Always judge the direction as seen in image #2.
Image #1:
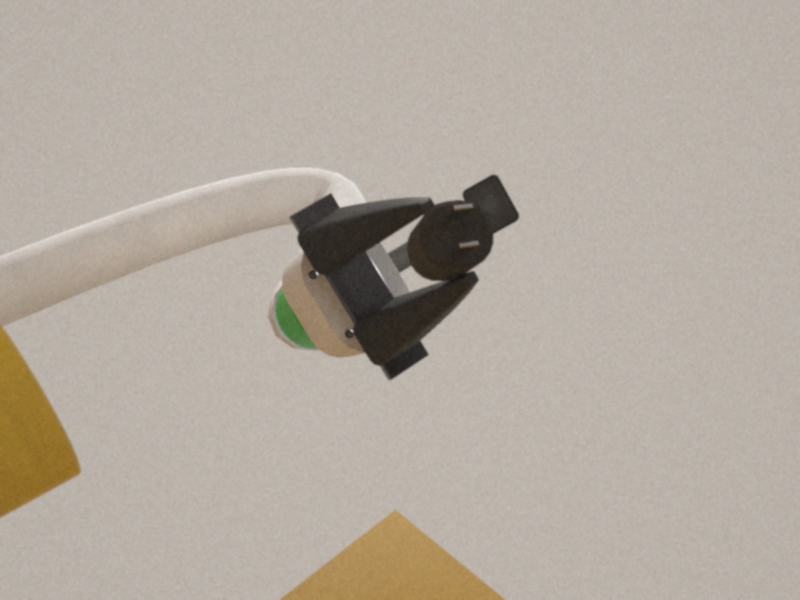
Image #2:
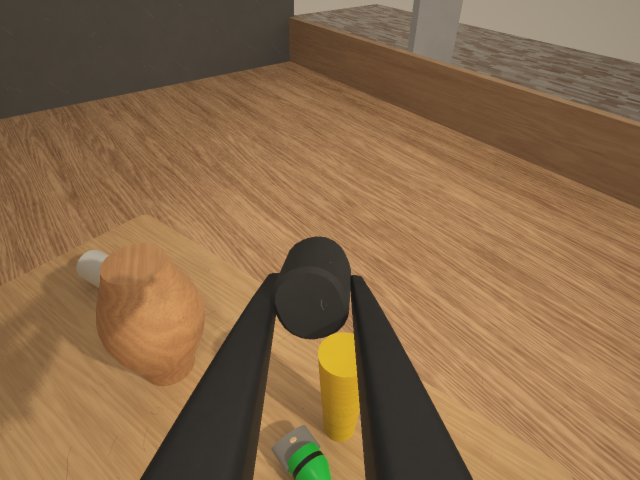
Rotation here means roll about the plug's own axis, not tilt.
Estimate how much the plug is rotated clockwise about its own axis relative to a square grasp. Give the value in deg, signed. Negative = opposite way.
-24
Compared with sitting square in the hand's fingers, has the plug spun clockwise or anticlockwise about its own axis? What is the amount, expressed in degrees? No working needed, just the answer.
Anticlockwise, 24 degrees
